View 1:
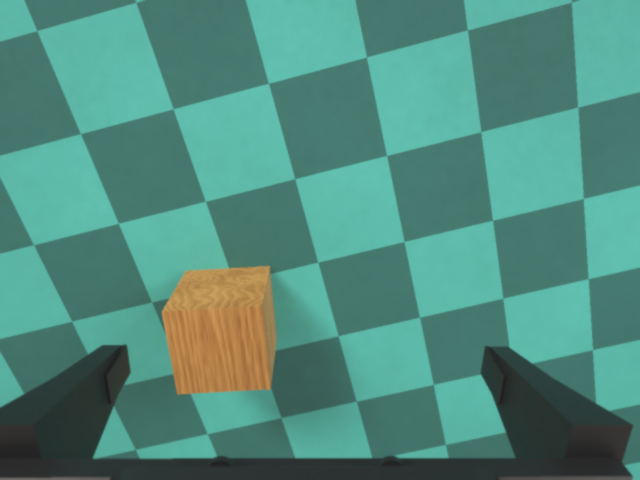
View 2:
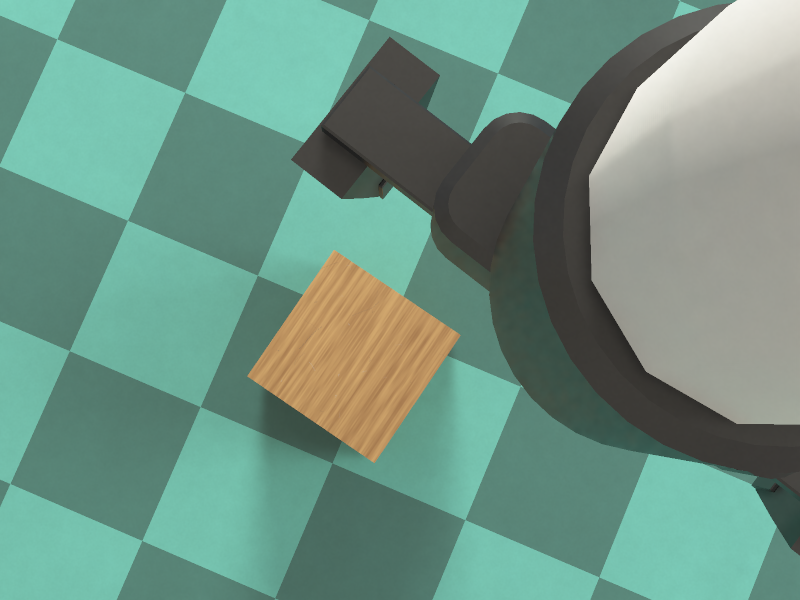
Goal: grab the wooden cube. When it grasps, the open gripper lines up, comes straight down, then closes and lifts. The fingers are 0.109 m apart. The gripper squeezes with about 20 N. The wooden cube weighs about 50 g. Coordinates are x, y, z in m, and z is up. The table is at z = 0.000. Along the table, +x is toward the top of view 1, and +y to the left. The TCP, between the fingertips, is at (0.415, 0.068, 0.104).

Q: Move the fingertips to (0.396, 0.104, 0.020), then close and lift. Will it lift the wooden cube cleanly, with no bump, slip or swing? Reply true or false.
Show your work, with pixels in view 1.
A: Open fingertips: (120, 291) and (346, 293)
Their height above the table: 0.020 m
Way in: clear.
The fingers overlap it by 0.024 m from their tips.
Width at the pads: 0.043 m
Once gripped, the pads press on it head-on.
Weight: about 50 g
Center of mass: (226, 326), 0.020 m horizontally from the middle of where it's gripped
The pads can hold that.
Answer: true
